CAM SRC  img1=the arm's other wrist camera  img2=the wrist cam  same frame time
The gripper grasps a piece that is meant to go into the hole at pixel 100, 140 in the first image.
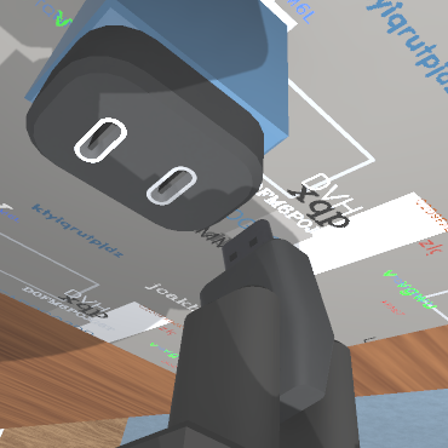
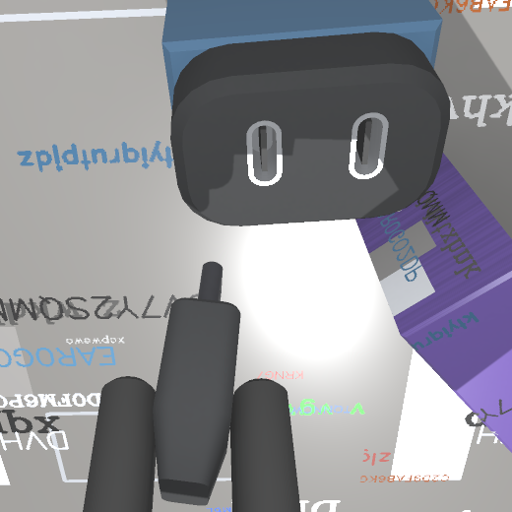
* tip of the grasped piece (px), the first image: [245, 235]
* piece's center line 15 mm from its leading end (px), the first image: [265, 326]
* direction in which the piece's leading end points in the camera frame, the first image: [-0.21, -0.62, 0.75]
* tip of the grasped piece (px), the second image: [212, 278]
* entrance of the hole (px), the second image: [368, 147]
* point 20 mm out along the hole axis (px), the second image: [408, 258]
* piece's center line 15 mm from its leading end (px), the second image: [197, 393]
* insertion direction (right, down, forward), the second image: [0.00, -0.66, 0.75]
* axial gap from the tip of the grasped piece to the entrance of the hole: 12 mm
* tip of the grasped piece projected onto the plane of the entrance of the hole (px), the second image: [212, 217]
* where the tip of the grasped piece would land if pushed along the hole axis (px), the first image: [249, 178]
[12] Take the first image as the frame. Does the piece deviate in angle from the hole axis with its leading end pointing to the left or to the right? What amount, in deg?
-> 11° left
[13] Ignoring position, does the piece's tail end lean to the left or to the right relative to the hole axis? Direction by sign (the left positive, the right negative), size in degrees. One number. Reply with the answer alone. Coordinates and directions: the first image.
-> -11
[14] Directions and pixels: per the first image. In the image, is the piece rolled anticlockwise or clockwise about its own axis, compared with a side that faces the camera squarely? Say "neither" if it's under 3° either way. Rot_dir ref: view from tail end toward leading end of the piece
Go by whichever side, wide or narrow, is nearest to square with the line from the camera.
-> anticlockwise
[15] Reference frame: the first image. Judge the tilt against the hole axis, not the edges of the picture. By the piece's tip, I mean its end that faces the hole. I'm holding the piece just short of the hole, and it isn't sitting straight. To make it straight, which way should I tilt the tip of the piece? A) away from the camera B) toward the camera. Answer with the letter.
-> B
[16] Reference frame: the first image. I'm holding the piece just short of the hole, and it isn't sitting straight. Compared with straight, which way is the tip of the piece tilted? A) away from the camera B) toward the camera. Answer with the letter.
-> A
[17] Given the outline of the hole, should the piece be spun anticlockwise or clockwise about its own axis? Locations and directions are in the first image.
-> anticlockwise
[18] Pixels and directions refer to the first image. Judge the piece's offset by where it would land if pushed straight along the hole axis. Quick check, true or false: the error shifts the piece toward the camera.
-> False
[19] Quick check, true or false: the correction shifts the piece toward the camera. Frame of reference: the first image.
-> True
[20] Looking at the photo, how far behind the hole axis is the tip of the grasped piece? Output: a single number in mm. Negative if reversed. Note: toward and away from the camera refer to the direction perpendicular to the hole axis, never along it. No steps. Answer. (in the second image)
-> 7
